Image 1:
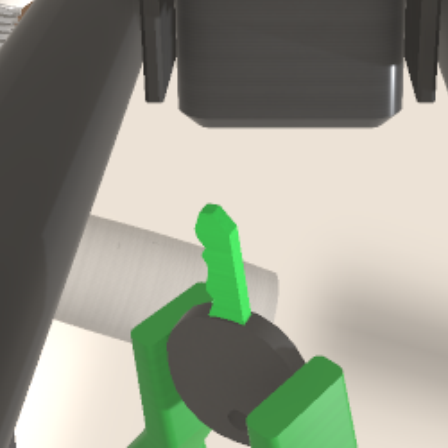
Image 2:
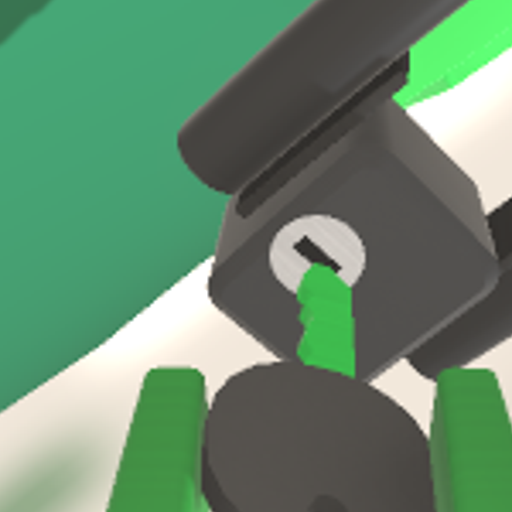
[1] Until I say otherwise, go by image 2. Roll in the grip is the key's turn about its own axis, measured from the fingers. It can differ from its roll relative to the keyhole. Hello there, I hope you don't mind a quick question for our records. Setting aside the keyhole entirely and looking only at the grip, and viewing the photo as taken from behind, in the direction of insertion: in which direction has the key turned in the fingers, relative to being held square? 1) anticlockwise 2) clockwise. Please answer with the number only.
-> 2
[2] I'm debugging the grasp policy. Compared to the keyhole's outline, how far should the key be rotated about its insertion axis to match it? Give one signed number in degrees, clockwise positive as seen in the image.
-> 26°
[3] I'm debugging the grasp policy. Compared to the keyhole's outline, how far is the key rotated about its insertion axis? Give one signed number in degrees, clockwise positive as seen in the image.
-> -26°
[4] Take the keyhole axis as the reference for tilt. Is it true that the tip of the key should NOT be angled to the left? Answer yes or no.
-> yes
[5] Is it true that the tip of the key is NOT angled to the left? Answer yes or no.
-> no
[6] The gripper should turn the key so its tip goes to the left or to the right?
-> So the tip goes to the right.
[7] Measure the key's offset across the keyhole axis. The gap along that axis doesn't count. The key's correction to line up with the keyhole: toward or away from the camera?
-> Away
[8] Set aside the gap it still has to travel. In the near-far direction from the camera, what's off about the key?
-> It's too near the camera.
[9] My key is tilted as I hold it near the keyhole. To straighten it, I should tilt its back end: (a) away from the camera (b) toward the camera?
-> b
